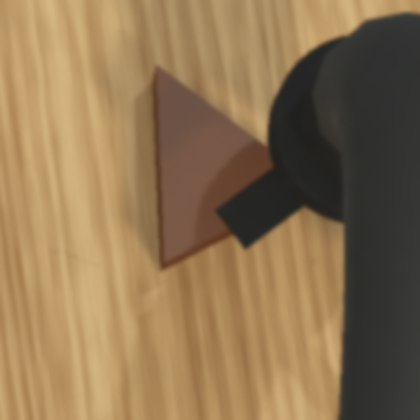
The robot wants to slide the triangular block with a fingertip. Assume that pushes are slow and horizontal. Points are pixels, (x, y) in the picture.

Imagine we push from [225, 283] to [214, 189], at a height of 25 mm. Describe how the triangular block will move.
It slides along with almost no turn.
